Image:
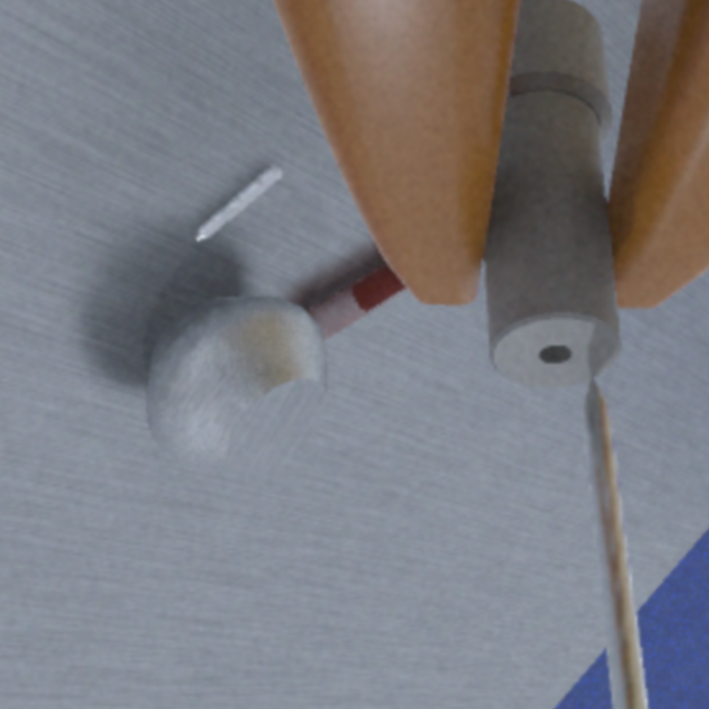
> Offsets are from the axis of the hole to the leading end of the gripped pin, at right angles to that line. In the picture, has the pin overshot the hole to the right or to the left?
It has overshot to the right.
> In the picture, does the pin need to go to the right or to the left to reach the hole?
It needs to go to the left.
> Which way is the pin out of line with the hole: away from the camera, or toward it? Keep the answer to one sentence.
It is out of line away from the camera.
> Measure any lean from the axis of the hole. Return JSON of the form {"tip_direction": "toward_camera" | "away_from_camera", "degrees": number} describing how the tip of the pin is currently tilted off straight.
{"tip_direction": "away_from_camera", "degrees": 10}
